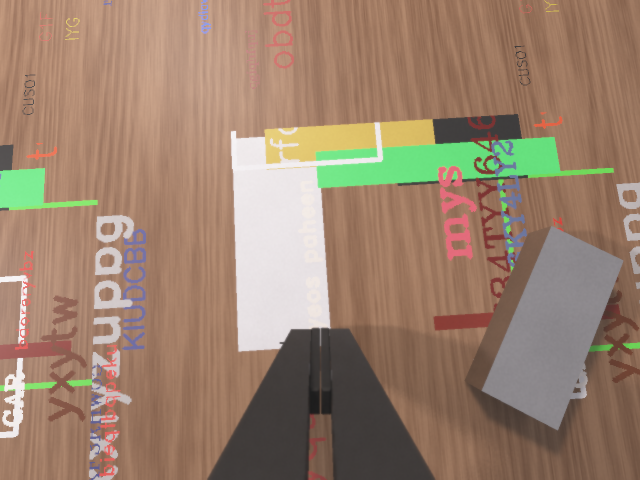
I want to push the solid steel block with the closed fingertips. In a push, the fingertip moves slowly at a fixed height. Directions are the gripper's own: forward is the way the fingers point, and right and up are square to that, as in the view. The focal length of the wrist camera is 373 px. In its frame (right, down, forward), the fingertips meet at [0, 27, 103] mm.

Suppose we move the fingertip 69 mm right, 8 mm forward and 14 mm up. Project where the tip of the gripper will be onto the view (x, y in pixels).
[562, 279]

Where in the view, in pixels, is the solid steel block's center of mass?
[541, 322]

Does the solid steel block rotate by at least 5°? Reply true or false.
true
